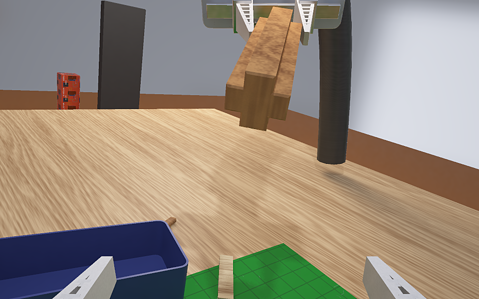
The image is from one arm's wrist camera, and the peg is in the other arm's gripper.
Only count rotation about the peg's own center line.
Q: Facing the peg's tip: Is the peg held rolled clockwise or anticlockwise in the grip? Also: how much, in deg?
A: clockwise, 5°
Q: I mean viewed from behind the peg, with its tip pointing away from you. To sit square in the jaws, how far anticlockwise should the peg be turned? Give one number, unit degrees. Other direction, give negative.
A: -5
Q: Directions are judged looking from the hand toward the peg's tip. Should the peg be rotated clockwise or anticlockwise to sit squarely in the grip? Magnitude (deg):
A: clockwise, 5°
